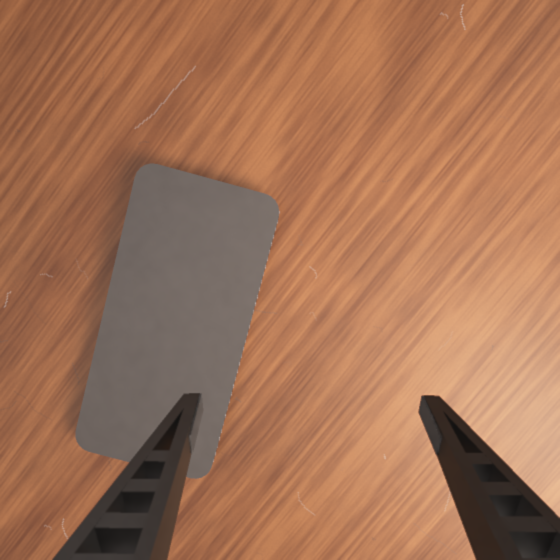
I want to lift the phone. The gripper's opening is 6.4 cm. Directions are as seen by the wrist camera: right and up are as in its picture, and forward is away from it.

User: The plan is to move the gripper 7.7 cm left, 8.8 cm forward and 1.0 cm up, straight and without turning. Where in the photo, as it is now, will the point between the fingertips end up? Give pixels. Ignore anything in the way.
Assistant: (147, 331)

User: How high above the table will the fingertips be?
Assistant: 2.2 cm

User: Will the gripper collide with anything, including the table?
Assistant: No.
